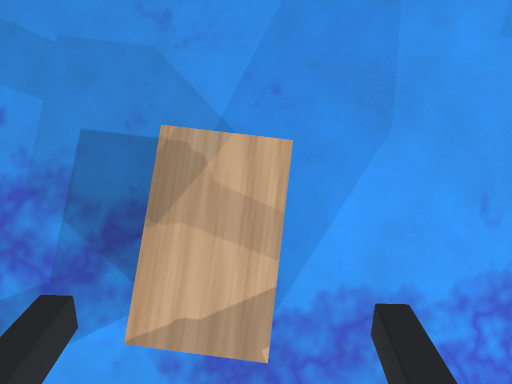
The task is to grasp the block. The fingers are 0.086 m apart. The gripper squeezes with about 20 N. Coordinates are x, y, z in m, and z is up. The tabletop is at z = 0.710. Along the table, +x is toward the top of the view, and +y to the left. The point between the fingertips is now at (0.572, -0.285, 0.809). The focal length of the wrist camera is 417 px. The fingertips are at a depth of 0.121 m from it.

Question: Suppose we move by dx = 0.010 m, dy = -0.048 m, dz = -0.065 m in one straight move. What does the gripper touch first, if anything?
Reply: The block

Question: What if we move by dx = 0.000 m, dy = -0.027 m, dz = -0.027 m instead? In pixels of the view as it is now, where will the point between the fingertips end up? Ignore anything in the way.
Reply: (306, 307)

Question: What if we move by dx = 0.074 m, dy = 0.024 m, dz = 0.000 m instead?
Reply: (152, 76)

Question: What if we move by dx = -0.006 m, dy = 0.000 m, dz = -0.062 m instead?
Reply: (235, 314)
